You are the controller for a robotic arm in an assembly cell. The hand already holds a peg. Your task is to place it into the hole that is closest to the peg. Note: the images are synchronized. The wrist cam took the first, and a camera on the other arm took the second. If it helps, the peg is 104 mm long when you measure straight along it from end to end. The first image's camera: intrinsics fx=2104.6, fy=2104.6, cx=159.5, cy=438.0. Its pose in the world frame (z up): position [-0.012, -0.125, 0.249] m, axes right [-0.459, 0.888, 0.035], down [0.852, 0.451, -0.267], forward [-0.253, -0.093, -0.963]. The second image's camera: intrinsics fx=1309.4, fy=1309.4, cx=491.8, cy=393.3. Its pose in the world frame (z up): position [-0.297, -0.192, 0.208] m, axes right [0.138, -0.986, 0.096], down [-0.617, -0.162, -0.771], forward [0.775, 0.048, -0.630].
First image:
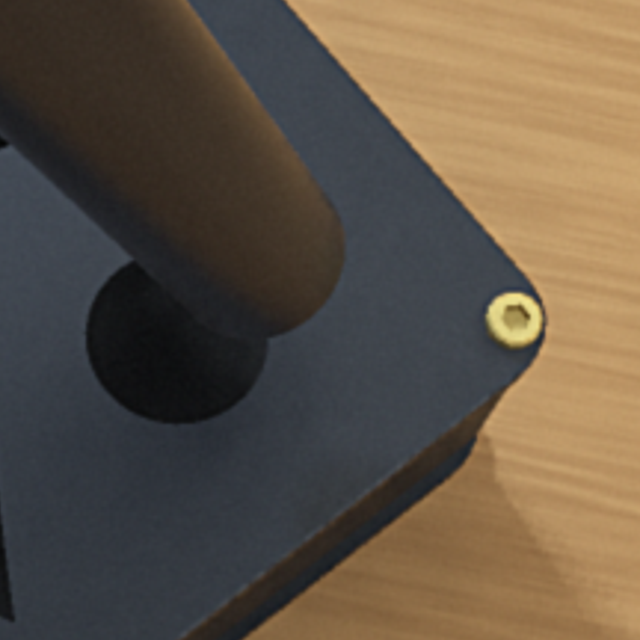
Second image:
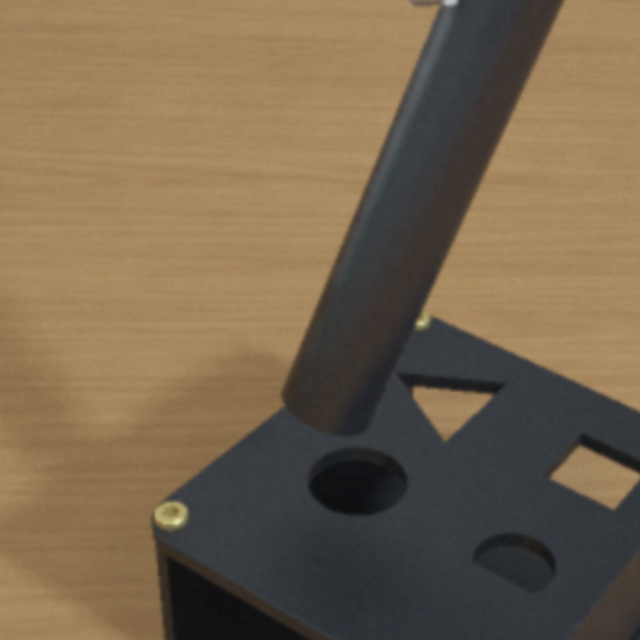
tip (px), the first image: x=258, y=253
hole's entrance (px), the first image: x=177, y=336
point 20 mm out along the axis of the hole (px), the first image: x=184, y=280
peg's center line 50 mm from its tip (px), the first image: x=107, y=82
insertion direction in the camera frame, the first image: [-0.04, 0.27, 0.96]
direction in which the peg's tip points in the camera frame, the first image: [0.31, 0.22, 0.92]
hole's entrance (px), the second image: x=357, y=480
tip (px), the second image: x=326, y=406
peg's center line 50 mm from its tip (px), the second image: x=416, y=199
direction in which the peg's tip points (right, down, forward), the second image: [-0.40, 0.79, 0.46]
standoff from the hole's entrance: 24.4 mm
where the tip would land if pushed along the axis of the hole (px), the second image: x=324, y=491
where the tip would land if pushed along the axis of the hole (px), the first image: x=242, y=324
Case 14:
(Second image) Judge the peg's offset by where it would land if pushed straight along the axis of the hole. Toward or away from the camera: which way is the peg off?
Toward the camera
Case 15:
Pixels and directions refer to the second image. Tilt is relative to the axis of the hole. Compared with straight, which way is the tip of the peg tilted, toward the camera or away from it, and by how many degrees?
Toward the camera, 7.6°
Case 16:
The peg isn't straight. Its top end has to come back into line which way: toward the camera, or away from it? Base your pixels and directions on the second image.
toward
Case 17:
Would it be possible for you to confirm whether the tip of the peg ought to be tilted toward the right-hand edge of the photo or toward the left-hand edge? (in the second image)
It ought to be tilted toward the right-hand edge.
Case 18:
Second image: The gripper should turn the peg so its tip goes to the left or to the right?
So the tip goes to the right.
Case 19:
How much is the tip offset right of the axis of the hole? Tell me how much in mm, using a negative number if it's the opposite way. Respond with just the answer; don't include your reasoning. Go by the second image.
-7.2
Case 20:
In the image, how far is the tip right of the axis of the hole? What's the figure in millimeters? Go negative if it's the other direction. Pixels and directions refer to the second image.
-7.2
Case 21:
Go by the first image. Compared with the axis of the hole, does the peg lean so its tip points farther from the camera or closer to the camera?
farther
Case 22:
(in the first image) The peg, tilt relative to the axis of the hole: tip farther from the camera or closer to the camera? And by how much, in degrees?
farther, 5.8°
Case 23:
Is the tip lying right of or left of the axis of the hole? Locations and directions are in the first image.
right
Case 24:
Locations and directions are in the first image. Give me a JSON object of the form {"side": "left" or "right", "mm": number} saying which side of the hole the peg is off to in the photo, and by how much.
{"side": "right", "mm": 7.5}
